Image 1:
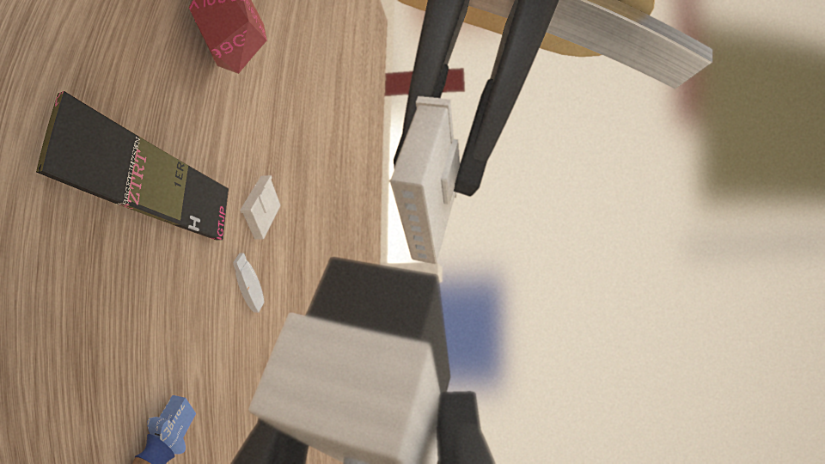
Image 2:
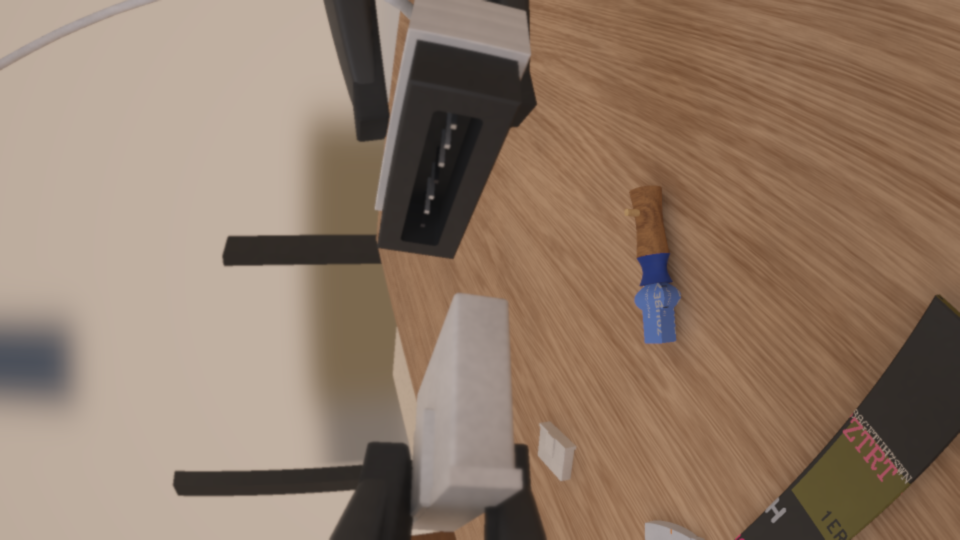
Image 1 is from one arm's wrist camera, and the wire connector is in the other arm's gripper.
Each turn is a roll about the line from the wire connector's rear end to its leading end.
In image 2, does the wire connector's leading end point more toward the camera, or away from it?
Away

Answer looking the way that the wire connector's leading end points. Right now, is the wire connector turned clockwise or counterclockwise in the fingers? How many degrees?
15.8 degrees clockwise

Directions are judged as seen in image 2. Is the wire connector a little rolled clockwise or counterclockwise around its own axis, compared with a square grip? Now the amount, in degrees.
15.8 degrees clockwise

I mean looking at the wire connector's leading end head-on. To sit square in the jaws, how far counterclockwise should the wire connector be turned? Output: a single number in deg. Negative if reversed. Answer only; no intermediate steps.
-15.8
